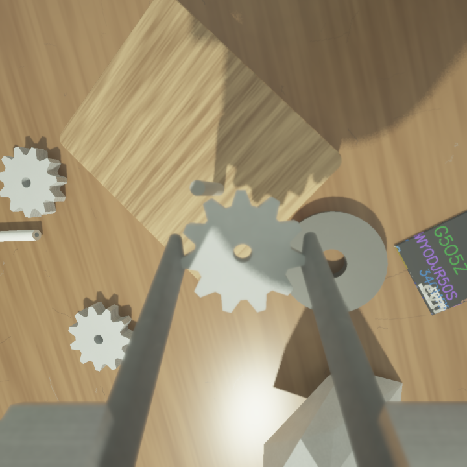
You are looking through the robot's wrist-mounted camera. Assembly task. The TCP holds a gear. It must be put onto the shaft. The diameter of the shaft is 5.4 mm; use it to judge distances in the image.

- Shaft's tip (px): [197, 188]
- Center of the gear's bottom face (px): [242, 249]
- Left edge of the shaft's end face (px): [189, 188]
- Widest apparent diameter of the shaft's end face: 16 px
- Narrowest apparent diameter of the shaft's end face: 15 px
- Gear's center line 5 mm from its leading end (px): [242, 251]
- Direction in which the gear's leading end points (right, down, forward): [0.02, -0.13, 0.99]
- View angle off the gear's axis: 10°
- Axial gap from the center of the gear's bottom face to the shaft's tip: 5.0 mm
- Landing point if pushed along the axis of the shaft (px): [245, 246]
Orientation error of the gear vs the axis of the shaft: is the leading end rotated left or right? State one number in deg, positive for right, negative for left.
-10
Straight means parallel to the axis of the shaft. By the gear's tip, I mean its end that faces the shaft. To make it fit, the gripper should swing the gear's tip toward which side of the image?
Right
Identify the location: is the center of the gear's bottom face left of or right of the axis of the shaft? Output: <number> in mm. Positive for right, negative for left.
16.6
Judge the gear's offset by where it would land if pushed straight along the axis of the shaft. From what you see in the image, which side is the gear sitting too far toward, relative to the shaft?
The right
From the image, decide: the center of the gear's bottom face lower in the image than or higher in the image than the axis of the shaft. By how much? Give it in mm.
Lower, 19.7 mm
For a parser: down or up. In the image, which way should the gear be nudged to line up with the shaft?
up
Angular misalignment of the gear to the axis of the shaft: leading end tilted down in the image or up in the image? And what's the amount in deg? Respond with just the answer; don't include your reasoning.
0°
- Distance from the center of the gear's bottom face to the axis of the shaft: 25.7 mm
